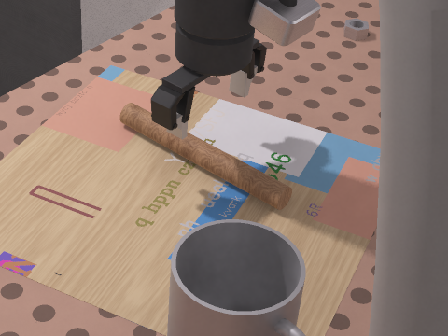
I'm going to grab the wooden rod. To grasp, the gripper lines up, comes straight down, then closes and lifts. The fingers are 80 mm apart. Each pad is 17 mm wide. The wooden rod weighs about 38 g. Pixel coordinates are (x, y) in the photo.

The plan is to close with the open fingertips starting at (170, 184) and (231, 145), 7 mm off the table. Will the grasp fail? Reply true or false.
false
